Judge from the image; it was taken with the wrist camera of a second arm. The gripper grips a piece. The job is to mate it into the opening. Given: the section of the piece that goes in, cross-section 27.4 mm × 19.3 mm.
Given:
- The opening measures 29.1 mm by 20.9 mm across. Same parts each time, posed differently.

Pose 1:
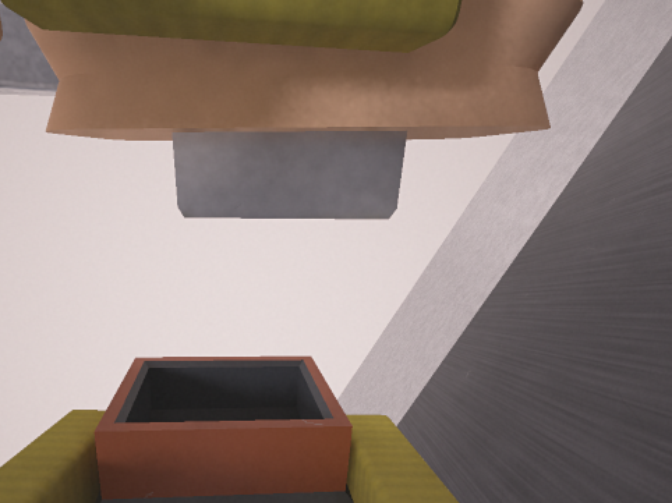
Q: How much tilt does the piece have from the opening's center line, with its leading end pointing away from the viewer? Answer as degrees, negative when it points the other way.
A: 6

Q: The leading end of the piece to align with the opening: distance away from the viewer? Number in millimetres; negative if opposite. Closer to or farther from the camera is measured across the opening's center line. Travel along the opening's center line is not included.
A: -0.9

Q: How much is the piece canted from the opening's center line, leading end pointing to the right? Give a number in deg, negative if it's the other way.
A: 1
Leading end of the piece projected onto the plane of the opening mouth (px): (277, 384)

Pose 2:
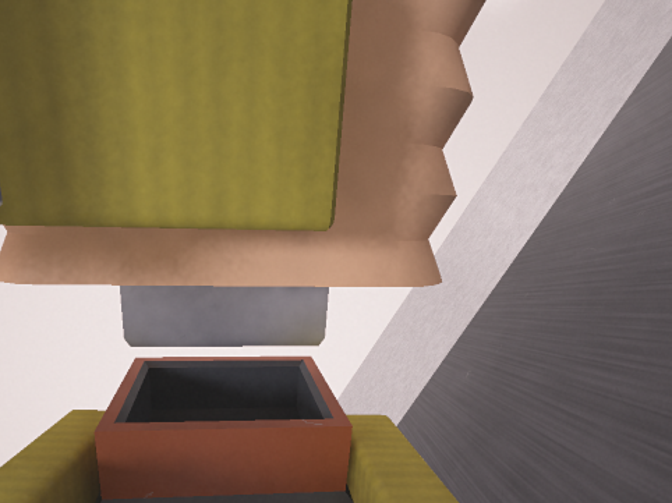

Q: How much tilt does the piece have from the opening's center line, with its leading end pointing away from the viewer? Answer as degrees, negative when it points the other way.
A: 0

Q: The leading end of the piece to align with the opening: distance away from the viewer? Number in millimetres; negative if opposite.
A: 0.0

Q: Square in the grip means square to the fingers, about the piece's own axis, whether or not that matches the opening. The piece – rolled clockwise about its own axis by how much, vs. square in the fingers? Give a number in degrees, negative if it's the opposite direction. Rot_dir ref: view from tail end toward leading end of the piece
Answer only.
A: 0

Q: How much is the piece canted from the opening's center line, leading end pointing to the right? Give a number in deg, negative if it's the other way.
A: 0
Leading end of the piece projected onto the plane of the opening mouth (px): (225, 385)

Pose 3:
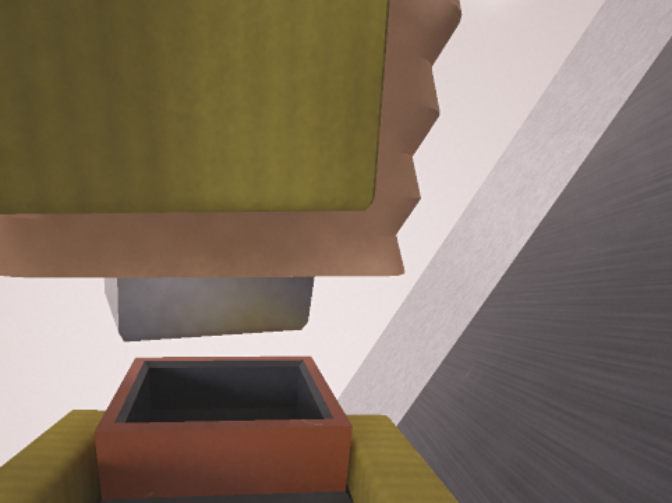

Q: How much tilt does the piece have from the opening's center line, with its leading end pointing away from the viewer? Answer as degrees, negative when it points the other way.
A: 2

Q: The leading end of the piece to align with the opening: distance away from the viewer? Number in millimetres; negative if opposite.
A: -0.4

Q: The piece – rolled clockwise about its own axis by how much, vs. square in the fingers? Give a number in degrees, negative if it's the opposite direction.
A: -10

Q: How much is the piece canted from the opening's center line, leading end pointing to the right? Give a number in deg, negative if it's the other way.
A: -4
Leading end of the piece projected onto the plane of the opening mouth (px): (203, 385)

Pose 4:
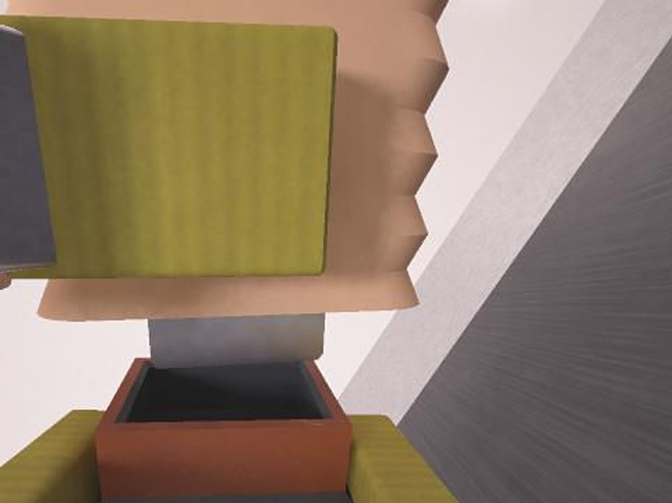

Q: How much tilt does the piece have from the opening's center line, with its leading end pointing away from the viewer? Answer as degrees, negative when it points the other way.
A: -1

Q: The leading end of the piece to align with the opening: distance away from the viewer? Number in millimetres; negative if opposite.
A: -7.2

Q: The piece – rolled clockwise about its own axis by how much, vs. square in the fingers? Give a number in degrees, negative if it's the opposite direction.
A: -4

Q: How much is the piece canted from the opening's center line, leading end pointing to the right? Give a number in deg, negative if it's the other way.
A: 1
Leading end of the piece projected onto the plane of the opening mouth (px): (233, 369)

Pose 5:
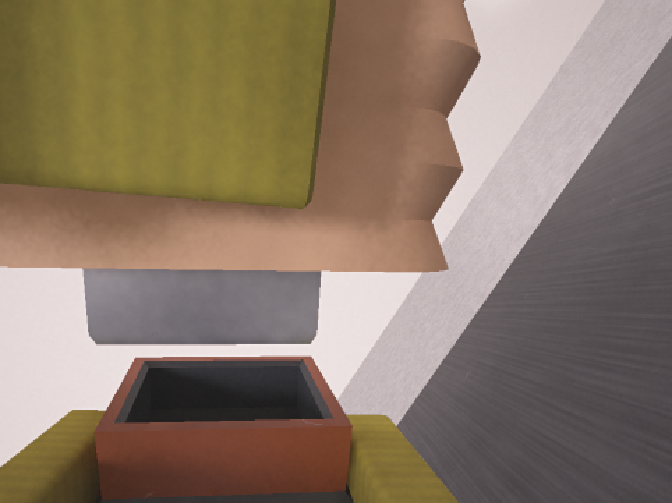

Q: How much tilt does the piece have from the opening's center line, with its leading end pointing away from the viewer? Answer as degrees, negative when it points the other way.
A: -3

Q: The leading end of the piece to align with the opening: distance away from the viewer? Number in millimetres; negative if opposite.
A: 5.8

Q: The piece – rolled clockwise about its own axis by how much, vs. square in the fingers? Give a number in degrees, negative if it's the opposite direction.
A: 0

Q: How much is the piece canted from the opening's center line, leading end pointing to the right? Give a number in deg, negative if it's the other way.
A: 0
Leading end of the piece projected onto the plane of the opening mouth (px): (209, 402)

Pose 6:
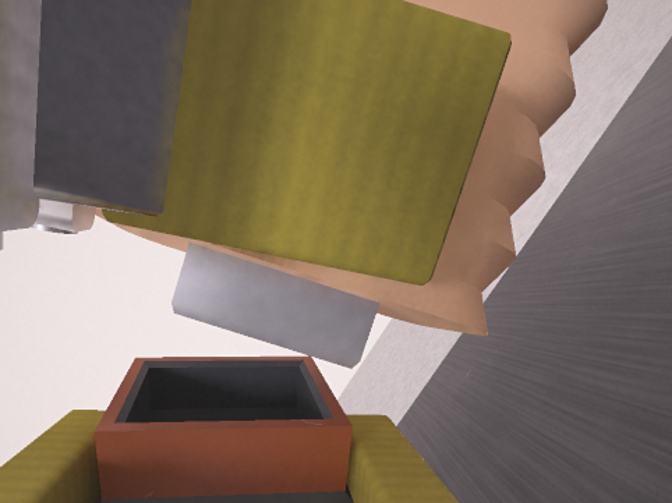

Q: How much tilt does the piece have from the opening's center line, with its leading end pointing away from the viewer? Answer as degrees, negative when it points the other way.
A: -13

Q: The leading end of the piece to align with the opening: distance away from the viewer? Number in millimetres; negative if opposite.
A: -0.3

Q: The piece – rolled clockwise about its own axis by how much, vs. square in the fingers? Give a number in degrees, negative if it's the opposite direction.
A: 8

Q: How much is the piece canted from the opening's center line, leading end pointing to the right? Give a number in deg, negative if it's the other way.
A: -17
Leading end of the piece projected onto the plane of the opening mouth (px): (260, 385)
